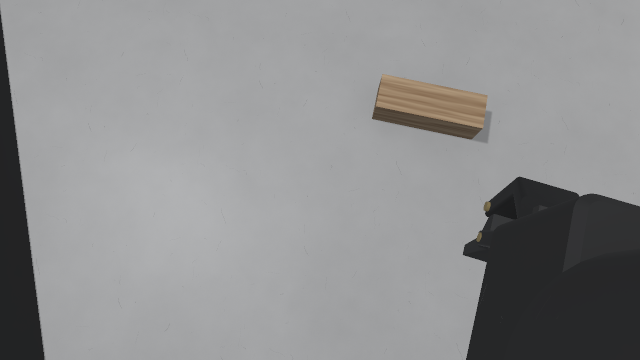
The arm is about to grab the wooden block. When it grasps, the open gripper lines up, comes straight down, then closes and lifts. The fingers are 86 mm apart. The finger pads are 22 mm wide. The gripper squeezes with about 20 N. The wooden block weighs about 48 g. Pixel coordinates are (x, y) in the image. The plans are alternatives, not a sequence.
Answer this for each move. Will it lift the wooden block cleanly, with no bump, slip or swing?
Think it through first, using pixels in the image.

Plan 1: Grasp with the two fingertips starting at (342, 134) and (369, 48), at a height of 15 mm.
Way in: clear.
Between the pads: nothing. They close 7 mm to the side of it.
Answer: No

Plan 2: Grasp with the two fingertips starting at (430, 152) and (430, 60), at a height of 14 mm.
Way in: clear.
The fingers overlap it by 15 mm from their tips.
Width at the pads: 32 mm
Once gripped, the pads press on it head-on.
Weight: about 48 g
Center of mass: (427, 107), 3 mm horizontally from the middle of where it's gripped
The pads can hold that.
Answer: Yes

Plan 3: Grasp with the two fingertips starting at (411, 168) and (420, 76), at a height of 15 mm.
Way in: clear.
The fingers overlap it by 14 mm from their tips.
Width at the pads: 31 mm
Once gripped, the pads press on it head-on.
Weight: about 48 g
Center of mass: (427, 107), 9 mm horizontally from the middle of where it's gripped
The pads can hold that.
Answer: Yes

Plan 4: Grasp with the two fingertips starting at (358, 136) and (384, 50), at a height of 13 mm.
Way in: clear.
The fingers overlap it by 16 mm from their tips.
Width at the pads: 30 mm
Once gripped, the pads press on it head-on.
Weight: about 48 g
Center of mass: (427, 107), 44 mm horizontally from the middle of where it's gripped
The pads can hold that.
Answer: Yes

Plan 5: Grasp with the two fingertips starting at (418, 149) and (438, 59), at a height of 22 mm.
Way in: clear.
The fingers overlap it by 7 mm from their tips.
Width at the pads: 30 mm
Once gripped, the pads press on it head-on.
Weight: about 48 g
Center of mass: (427, 107), 1 mm horizontally from the middle of where it's gripped
The pads can hold that.
Answer: Yes

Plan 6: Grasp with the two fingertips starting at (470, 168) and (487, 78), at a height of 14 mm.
Way in: clear.
The fingers overlap it by 15 mm from their tips.
Width at the pads: 29 mm
Once gripped, the pads press on it head-on.
Weight: about 48 g
Center of mass: (427, 107), 42 mm horizontally from the middle of where it's gripped
The pads can hold that.
Answer: Yes
